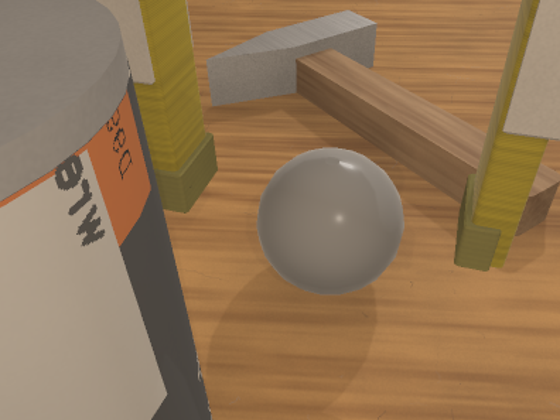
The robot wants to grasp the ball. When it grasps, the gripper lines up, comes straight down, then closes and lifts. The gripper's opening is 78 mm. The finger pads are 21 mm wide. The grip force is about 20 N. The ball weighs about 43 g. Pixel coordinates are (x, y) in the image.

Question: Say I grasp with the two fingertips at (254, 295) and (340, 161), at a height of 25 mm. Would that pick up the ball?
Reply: Yes.
